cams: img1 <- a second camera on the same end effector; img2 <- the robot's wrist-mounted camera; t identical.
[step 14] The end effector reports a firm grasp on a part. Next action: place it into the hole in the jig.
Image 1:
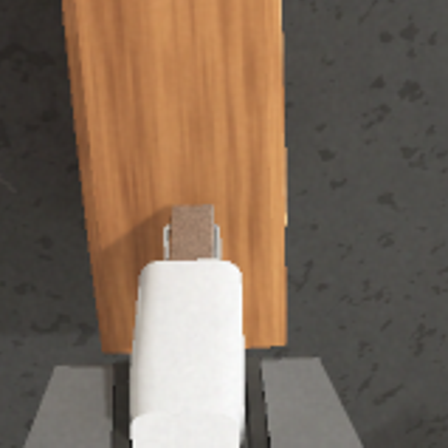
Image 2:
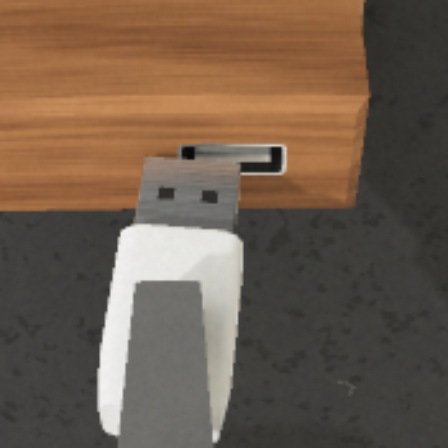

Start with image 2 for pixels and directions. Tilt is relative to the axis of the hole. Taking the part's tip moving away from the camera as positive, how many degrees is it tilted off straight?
-2°
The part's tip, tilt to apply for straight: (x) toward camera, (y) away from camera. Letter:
y
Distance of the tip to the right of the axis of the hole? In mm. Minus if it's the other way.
-5
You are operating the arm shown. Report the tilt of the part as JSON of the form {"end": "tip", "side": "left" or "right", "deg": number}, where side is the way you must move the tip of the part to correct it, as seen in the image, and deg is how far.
{"end": "tip", "side": "left", "deg": 5}
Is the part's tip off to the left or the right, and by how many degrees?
The right, 5°
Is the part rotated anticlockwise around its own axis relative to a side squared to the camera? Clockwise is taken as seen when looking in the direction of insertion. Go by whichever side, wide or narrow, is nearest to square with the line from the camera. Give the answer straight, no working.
yes
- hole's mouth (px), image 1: [193, 266]
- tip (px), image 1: [194, 245]
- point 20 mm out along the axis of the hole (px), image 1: [197, 387]
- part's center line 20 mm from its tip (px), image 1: [190, 357]
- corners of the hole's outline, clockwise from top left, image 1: [167, 227], [215, 225], [219, 302], [173, 304]
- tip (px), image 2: [193, 169]
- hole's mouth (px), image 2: [232, 159]
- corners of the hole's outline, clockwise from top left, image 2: [181, 146], [283, 145], [281, 172], [183, 172]
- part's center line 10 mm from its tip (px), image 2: [184, 235]
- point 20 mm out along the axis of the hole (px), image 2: [232, 292]
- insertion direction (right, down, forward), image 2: [0.02, -0.87, 0.49]
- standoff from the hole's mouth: 2 mm
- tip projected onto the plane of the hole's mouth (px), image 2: [193, 158]
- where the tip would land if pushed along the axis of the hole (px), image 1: [193, 235]
